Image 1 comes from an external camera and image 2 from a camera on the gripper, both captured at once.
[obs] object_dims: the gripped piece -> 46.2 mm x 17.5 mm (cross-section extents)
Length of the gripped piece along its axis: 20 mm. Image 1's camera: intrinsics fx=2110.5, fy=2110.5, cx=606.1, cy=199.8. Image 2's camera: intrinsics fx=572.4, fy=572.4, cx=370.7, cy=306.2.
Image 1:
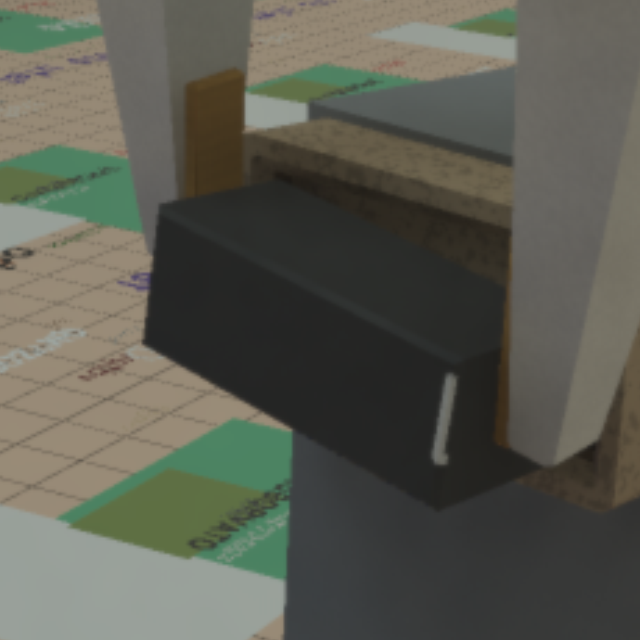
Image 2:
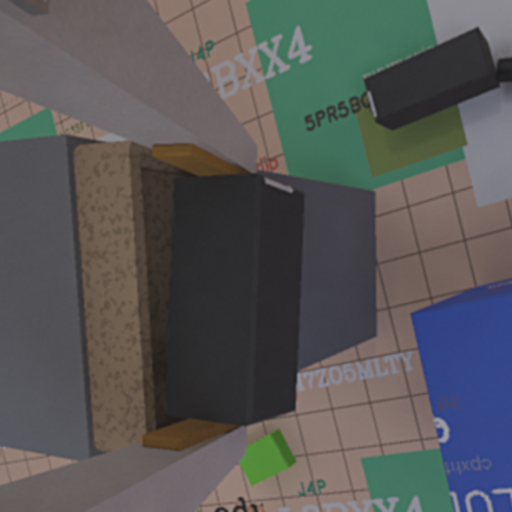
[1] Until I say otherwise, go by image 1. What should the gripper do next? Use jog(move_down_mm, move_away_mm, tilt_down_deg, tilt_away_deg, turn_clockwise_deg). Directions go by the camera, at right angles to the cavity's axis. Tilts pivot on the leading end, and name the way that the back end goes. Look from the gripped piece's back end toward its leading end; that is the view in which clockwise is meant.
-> jog(-0.2, -0.1, 0, 0, -7)
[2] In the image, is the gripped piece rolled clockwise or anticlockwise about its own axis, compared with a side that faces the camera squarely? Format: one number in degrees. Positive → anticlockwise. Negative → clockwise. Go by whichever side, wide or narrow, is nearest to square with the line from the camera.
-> -34
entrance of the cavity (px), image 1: (415, 313)
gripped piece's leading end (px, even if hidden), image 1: (413, 315)
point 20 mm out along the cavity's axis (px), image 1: (291, 350)
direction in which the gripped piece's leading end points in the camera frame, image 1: [0.60, -0.16, 0.79]
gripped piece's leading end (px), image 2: (196, 297)
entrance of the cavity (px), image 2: (195, 297)
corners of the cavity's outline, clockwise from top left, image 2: (148, 166), (223, 177), (232, 402), (163, 432)
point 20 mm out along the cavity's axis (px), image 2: (277, 300)
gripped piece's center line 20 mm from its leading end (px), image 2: (279, 301)
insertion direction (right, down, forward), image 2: [-0.92, -0.04, 0.38]
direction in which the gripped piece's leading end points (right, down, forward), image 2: [-0.92, -0.04, 0.38]
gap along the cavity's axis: 0.0 cm
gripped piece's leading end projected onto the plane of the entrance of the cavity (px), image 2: (195, 297)
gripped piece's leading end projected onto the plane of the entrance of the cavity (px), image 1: (414, 315)
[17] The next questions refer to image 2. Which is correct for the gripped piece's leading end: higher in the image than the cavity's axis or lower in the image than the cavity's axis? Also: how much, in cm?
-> 0.0 cm
